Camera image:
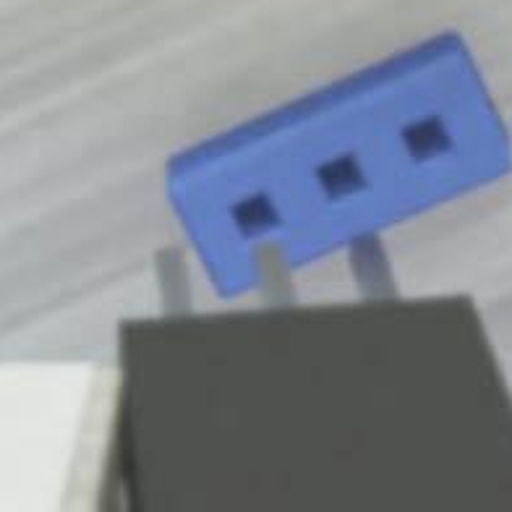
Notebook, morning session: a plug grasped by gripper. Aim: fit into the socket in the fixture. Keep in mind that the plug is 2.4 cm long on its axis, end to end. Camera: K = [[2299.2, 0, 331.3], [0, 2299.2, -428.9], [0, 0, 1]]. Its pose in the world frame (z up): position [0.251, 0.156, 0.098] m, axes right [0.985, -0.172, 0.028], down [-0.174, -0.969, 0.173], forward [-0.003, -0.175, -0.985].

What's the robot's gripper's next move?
Swing the plug's rear end 7° left and 4° towards the camera, pivoting on its leading end. Turn it 25° counterclockwise, as seen from its rear end. Shift the plug 2.8 mm right and 0.9 mm towards the camera. Then slide it straight in.
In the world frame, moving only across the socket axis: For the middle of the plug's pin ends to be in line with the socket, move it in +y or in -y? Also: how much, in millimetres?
+y, 0.5 mm
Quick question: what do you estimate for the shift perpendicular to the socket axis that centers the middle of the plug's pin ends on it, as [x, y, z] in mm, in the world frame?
[2.9, 0.5, 0.0]
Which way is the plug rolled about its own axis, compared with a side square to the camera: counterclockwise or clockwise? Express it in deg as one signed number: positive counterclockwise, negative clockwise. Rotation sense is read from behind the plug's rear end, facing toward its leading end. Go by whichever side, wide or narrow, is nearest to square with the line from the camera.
-13
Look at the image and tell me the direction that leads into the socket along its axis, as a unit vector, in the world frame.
[0.00, 0.00, -1.00]
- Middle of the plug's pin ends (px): (266, 254)
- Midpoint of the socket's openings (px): (340, 181)
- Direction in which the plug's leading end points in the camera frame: [-0.16, -0.24, 0.96]
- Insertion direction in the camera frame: [-0.03, -0.17, 0.98]
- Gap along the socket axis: 3.7 mm
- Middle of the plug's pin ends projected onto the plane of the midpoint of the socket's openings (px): (266, 208)
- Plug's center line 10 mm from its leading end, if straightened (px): (266, 404)
